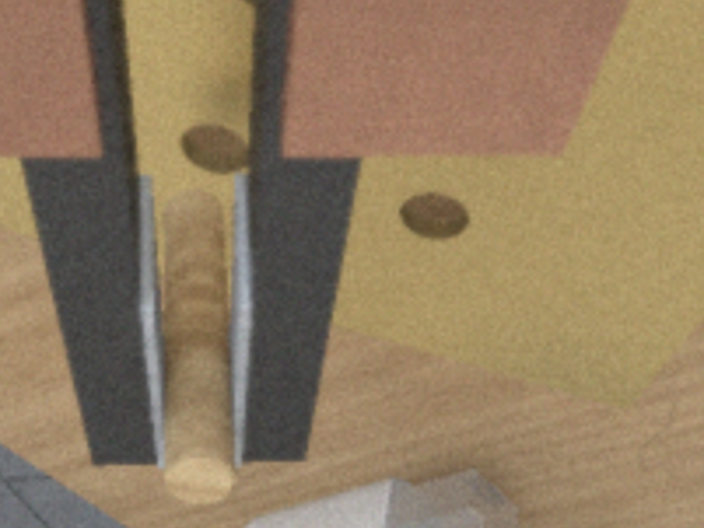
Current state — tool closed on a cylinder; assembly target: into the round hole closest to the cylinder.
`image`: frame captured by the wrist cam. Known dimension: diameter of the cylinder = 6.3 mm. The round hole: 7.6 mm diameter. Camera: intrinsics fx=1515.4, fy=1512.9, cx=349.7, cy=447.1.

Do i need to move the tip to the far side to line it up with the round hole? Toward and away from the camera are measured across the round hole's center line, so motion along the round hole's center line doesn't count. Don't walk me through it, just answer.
No
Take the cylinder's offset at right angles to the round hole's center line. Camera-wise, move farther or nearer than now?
Nearer
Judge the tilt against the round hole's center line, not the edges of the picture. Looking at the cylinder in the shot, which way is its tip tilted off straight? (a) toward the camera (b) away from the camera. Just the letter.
b
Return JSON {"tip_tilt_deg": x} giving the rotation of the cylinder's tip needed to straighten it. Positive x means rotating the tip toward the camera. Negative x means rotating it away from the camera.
{"tip_tilt_deg": 12.7}
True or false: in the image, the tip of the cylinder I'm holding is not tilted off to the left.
False
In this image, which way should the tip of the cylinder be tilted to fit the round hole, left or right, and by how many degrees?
Right, 10.6 degrees
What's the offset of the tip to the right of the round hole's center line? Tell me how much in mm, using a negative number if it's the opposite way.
-0.4
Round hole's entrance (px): (215, 149)
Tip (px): (194, 210)
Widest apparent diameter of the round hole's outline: 71 px
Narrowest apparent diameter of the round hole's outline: 47 px
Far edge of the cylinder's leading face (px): (189, 233)
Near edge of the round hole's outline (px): (221, 126)
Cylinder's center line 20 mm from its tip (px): (197, 345)
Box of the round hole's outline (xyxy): [180, 123, 250, 174]
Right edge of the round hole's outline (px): (249, 159)
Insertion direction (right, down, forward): [0.15, -0.84, 0.53]
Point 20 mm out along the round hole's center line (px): (174, 296)
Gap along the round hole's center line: 7.7 mm
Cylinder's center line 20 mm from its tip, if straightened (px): (151, 365)
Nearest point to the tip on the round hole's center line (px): (200, 203)
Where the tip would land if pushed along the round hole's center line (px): (208, 157)
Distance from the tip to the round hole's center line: 1.5 mm
